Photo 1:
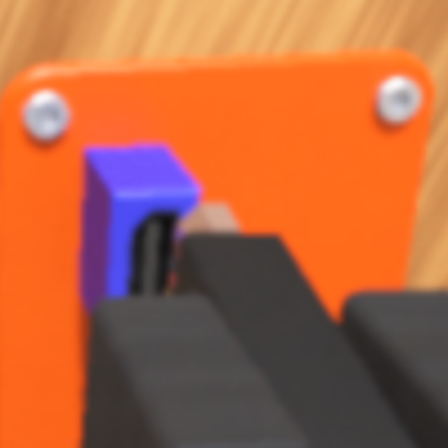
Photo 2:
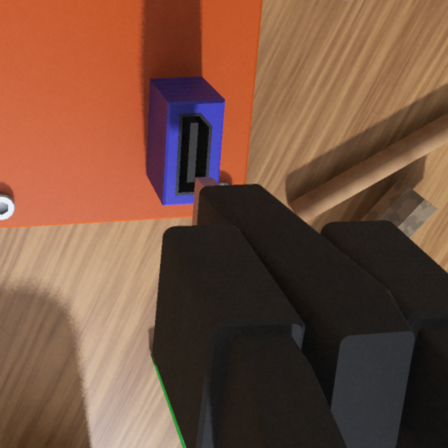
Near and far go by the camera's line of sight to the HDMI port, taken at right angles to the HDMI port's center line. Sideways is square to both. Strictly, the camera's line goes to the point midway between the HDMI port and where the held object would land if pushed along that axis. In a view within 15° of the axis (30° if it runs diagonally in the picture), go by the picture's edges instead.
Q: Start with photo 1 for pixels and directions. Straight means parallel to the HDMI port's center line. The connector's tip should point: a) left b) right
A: a

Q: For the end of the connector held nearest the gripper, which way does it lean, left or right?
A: left

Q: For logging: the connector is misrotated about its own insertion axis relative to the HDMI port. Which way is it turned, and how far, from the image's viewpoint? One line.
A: clockwise 2 degrees

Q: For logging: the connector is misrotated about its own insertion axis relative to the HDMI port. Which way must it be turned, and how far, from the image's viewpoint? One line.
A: counterclockwise 2 degrees

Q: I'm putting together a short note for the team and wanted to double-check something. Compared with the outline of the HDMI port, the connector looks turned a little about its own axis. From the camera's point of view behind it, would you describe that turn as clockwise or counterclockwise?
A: Clockwise

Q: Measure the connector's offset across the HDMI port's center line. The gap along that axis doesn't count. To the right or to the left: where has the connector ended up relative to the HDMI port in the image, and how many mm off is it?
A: To the right, 4.2 mm

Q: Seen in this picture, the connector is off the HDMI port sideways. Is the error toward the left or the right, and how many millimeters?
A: Toward the right, 4.2 mm

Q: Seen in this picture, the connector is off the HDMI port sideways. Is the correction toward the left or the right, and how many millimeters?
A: Toward the left, 4.2 mm

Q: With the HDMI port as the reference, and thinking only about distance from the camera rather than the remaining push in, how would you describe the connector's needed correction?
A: Further from the camera
